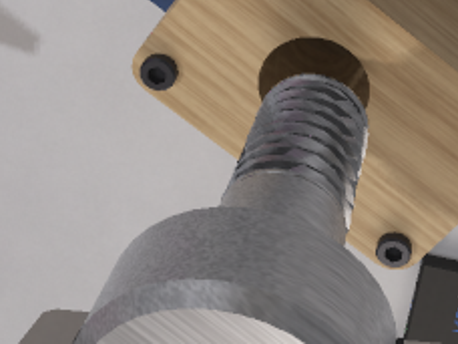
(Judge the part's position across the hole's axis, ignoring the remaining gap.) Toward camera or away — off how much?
2.4 mm away from the camera.
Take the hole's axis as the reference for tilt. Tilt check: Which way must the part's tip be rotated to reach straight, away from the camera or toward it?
The tip must be rotated 3° away from the camera.
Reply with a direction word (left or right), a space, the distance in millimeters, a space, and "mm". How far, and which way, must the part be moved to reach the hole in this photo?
left 1.9 mm
